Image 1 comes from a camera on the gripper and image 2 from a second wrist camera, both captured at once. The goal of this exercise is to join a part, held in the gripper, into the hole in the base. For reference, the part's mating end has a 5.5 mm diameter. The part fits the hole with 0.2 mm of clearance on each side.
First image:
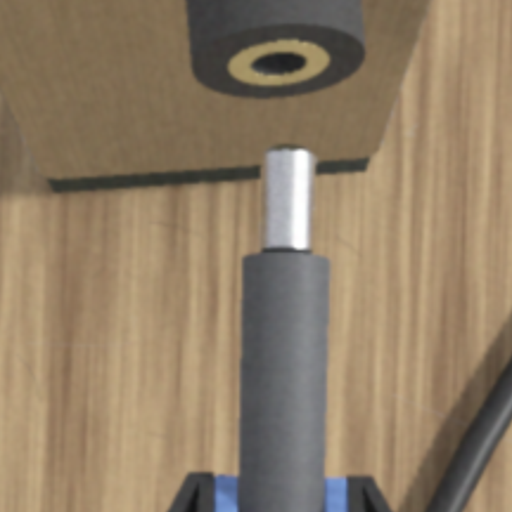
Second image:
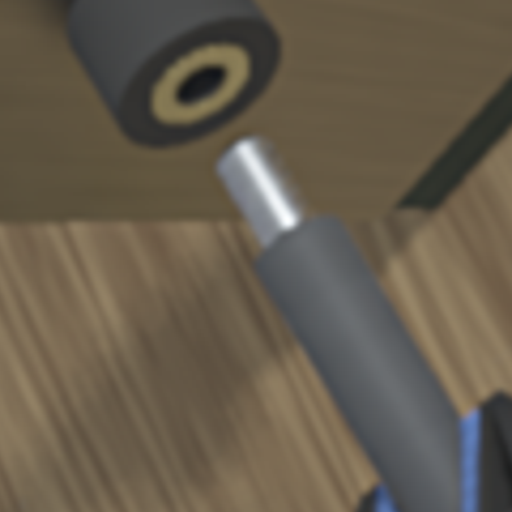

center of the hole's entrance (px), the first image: [278, 63]
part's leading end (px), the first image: [289, 148]
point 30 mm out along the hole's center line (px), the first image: [304, 356]
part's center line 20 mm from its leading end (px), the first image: [284, 348]
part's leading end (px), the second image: [239, 149]
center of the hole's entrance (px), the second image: [200, 84]
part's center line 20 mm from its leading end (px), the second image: [346, 325]
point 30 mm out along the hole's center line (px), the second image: [356, 322]
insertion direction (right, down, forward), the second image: [-0.53, -0.82, 0.22]
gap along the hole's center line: 9.0 mm
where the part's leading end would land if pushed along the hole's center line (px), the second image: [195, 82]
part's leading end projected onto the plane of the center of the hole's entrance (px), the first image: [281, 60]

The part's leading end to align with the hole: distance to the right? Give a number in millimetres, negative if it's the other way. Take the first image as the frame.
-0.3

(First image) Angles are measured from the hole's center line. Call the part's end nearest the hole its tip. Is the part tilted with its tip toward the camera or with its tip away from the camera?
It's tilted 5° with its tip toward the camera.

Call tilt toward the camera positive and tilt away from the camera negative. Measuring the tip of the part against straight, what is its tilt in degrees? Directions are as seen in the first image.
+5°

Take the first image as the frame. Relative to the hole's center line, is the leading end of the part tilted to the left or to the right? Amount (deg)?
7° right

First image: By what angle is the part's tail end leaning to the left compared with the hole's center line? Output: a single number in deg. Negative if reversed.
7
